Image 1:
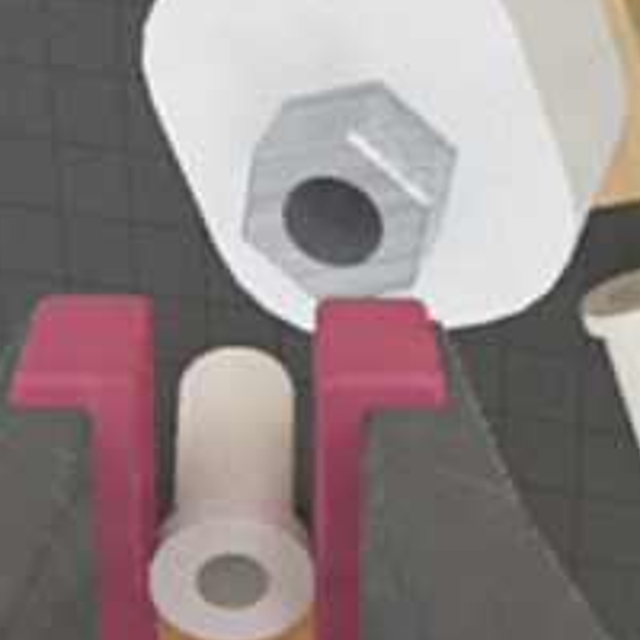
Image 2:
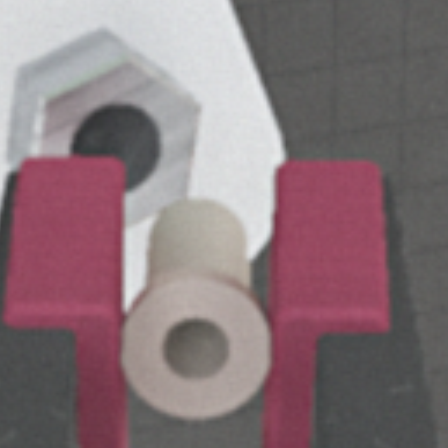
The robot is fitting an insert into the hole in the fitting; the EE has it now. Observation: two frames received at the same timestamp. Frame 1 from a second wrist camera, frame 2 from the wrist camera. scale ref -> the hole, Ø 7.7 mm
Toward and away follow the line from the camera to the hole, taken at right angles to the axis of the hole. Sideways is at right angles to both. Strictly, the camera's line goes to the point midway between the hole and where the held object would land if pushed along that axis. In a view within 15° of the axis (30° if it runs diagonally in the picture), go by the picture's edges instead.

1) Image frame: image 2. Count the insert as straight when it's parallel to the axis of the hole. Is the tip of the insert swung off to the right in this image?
Yes.
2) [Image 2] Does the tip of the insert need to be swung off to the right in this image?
No.
